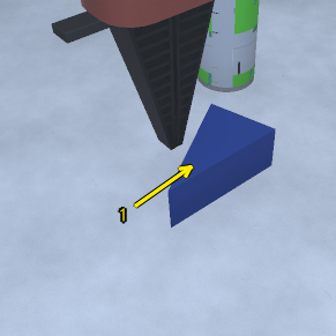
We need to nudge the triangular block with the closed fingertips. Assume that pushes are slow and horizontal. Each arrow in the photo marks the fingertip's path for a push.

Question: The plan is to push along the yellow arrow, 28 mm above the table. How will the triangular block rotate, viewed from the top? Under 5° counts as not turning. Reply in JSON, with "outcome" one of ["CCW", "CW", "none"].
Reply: {"outcome": "CCW"}
